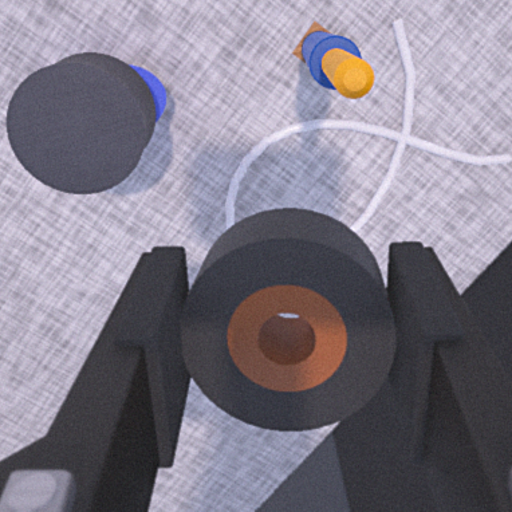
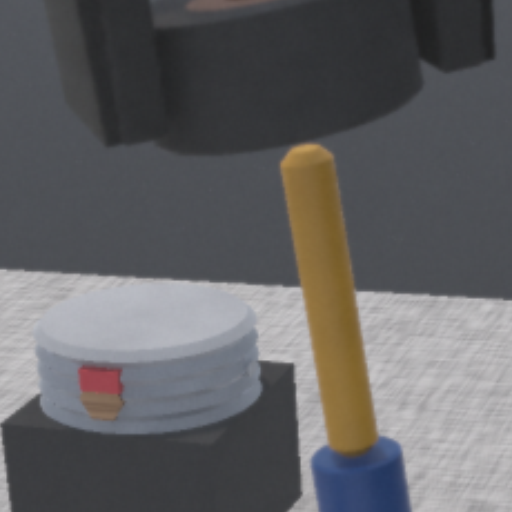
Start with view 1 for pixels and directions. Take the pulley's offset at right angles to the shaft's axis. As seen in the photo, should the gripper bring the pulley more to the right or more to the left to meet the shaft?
It should bring it more to the right.
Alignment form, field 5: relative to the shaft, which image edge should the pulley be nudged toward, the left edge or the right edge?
Right edge
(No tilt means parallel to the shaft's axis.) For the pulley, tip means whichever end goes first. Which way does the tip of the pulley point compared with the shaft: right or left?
Right
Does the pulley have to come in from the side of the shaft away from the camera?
Yes
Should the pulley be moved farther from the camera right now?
No
